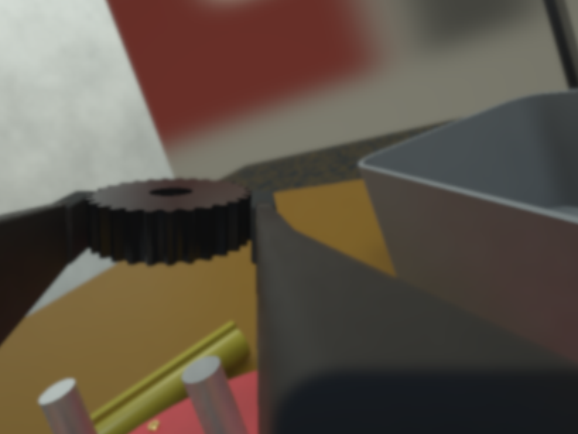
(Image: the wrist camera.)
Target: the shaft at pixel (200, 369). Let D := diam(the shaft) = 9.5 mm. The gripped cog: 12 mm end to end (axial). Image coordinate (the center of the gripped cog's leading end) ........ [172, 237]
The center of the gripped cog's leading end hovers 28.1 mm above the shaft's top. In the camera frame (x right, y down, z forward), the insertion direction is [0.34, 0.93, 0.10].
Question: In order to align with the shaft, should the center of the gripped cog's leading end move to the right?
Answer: No
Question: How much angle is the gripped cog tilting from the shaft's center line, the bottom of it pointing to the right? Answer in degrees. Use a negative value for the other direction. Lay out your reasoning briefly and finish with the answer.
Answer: Bottom at [172, 237]
10 mm back along its center line: [171, 200]
If it were straight, that would be at [158, 202]
The difference has a component of 12.7 px to the right
At about 3.86 px/mm, that's 12.7 / 3.86 = 3.3 mm
Its tail end leans asin(3.3 / 10) = 19° that way, so its bottom points to the left
=> -19
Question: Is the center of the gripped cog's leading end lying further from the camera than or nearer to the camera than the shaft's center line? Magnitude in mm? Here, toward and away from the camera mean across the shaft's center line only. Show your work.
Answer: Bottom at [172, 237], shaft at [200, 369]
Gap along the axis ≈ 28.1 mm
Pushed straight on, it lands at [208, 331]
Its miss has a component of 30.0 px further from the camera
Scale that way ≈ 1.83 px/mm
Offset = 30.0 / 1.83 = 16.4 mm
=> Further, 16.4 mm
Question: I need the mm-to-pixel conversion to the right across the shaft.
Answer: 4.4
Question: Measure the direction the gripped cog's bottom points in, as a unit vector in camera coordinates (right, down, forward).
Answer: [0.00, 0.99, 0.10]
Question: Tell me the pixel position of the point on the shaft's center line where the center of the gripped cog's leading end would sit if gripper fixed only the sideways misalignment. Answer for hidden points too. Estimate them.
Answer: [157, 260]
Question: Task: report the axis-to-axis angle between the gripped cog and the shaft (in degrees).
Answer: 20°
